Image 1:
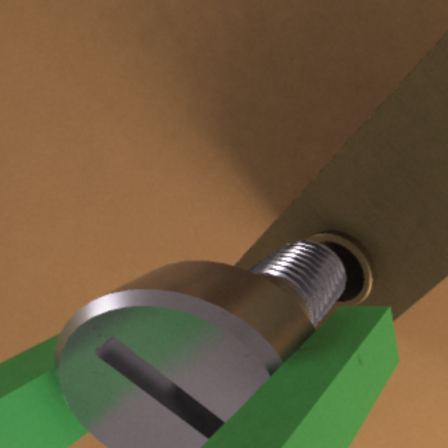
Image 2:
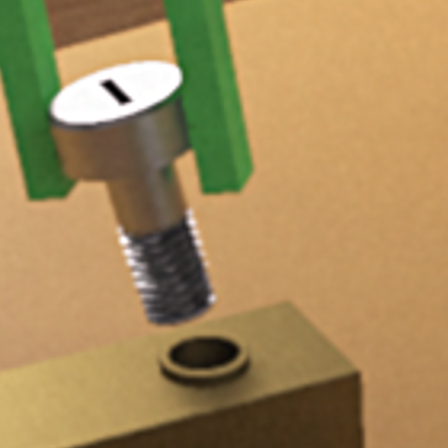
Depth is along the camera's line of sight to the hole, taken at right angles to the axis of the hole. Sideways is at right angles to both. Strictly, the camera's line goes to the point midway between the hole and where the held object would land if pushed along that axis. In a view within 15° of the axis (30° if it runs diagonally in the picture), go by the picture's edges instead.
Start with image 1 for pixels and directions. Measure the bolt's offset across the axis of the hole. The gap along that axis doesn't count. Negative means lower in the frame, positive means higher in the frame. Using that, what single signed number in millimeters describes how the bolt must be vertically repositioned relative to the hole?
-2.7 mm

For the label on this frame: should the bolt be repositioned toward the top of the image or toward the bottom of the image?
Bottom

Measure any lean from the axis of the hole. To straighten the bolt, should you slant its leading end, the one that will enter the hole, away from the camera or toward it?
toward

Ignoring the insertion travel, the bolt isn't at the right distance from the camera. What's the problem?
It's too close to the camera.

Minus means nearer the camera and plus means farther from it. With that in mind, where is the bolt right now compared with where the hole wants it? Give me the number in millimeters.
-4.8 mm
